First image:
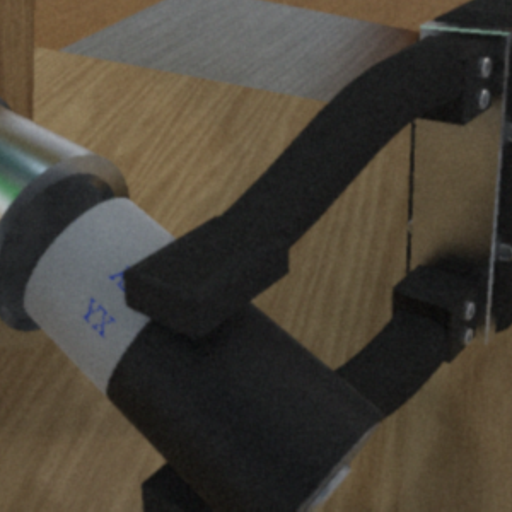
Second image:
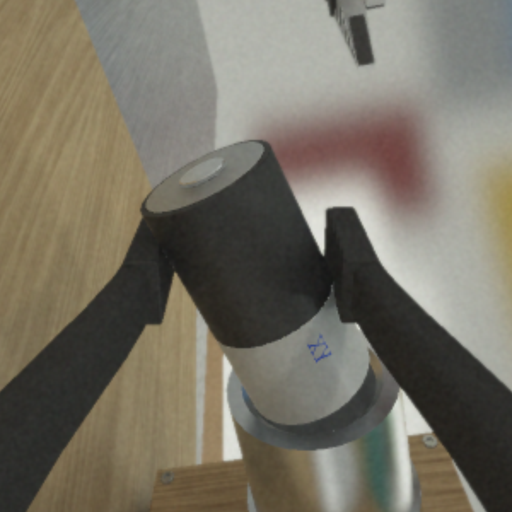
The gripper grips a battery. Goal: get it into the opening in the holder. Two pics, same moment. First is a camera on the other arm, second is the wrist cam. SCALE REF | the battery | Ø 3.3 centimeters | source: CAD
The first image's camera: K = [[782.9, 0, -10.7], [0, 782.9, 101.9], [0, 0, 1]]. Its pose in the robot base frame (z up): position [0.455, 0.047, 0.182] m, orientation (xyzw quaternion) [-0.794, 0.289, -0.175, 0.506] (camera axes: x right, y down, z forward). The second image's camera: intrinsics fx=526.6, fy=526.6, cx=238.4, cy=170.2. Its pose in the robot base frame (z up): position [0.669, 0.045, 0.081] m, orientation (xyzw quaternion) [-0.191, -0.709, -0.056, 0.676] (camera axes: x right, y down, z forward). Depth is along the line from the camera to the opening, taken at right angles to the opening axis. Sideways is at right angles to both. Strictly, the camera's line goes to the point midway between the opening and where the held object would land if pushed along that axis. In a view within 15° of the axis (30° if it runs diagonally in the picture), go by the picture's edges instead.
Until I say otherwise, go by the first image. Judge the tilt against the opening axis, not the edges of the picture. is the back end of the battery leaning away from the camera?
yes
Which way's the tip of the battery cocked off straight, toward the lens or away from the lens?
Toward
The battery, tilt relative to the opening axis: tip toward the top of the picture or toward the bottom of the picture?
up
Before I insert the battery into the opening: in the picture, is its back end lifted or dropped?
Dropped
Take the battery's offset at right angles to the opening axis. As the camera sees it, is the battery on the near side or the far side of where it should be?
the far side
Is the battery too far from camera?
Yes
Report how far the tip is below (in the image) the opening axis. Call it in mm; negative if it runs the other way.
-1.8
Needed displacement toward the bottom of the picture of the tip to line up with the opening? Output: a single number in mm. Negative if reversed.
1.8
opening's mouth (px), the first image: [58, 253]
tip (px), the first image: [80, 258]
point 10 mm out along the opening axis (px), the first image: [92, 275]
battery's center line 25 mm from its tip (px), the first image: [167, 339]
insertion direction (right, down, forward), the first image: [-0.64, -0.32, 0.70]
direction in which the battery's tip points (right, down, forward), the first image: [-0.62, -0.53, 0.57]
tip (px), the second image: [309, 371]
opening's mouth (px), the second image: [310, 377]
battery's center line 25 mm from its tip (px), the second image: [269, 297]
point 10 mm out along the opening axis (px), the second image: [305, 347]
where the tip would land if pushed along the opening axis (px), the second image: [311, 384]
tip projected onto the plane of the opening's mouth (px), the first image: [67, 249]
